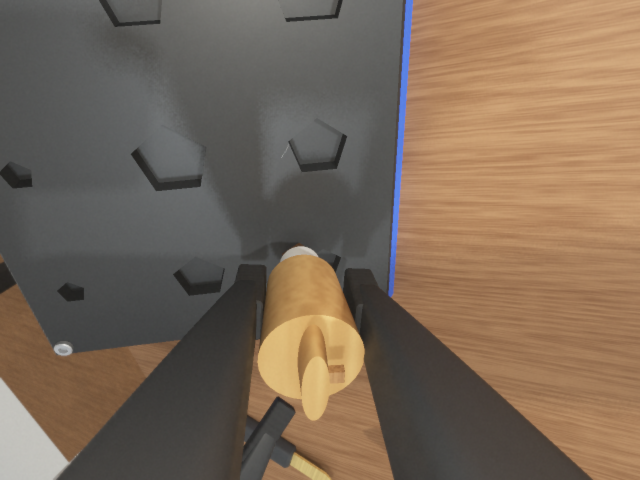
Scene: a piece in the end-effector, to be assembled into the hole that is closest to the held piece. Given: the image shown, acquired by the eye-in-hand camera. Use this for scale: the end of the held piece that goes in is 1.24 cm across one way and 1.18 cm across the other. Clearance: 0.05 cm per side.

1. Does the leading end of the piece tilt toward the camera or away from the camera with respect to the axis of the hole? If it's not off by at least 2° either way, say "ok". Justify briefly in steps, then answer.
If it were straight, the piece would be seen about 38° from end-on
It's seen about 32° from end-on
Its tail end leans 38 - 32 = 6° toward the camera, so its leading end points away from the camera
Final answer: Away
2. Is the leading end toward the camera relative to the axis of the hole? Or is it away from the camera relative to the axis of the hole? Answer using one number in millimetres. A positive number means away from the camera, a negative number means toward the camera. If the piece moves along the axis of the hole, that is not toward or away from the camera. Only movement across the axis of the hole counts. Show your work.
Leading end at (298, 257), hole at (323, 263)
Gap along the axis ≈ 1.4 mm
Pushed straight in, it lands at (298, 254)
Its miss has a component of 13.6 px toward the camera
Scale that way ≈ 2.09 px/mm
Offset = 13.6 / 2.09 = 6.5 mm
Final answer: -6.5
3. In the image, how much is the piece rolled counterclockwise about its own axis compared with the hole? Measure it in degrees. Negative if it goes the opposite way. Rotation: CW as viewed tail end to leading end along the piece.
-5
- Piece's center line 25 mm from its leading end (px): (303, 297)
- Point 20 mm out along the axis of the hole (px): (331, 299)
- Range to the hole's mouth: 17.8 cm
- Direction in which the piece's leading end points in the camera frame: [-0.11, -0.50, 0.86]
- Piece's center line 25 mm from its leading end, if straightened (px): (305, 303)
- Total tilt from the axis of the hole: 5°
